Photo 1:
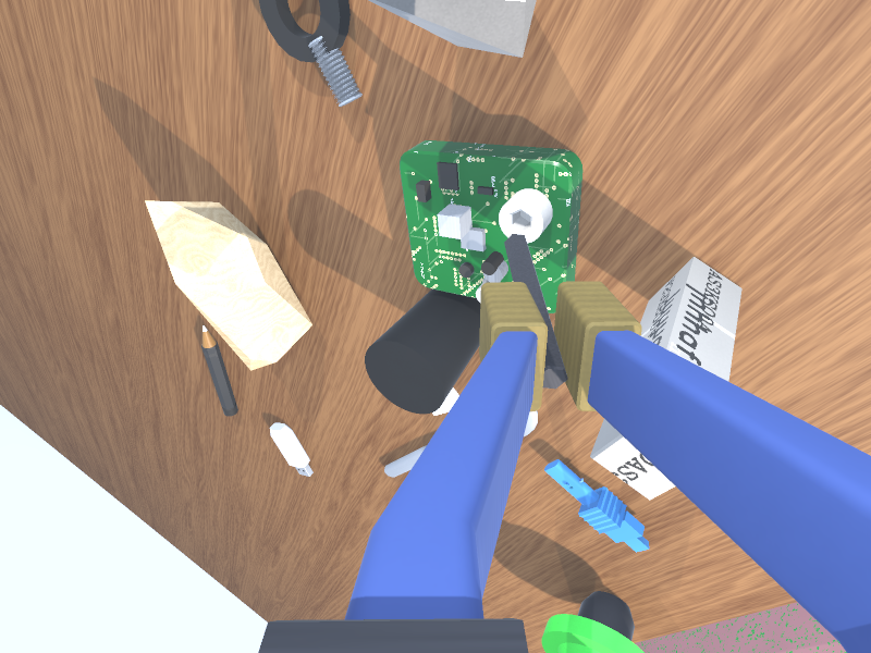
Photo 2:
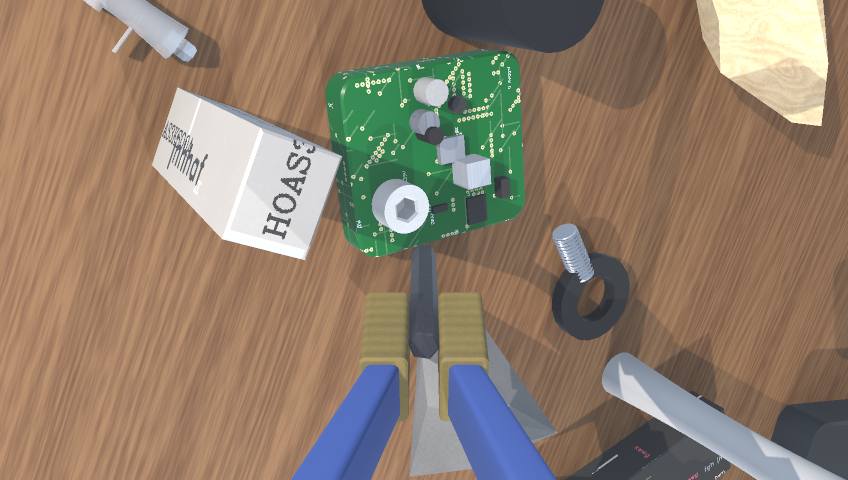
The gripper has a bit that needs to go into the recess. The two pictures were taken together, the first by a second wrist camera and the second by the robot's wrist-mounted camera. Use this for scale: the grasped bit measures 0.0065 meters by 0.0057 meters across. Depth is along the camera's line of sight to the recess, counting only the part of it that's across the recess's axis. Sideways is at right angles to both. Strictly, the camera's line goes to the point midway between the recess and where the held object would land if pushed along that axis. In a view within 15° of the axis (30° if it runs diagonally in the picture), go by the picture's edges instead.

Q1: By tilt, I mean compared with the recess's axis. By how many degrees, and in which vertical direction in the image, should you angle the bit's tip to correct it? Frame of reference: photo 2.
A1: 16° down

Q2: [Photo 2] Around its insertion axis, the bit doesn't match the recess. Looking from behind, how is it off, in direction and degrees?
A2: Counter-clockwise by 17°

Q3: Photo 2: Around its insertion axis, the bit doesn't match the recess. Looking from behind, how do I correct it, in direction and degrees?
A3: Clockwise by 17°

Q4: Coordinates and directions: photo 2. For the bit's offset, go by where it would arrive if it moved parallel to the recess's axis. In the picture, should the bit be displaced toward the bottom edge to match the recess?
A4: No

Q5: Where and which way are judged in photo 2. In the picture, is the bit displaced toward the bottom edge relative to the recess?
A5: Yes

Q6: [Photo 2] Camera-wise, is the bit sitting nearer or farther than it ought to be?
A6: nearer

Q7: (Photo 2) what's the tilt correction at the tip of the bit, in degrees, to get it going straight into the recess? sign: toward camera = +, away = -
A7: +24°

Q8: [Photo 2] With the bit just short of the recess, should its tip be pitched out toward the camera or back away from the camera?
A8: Out toward the camera
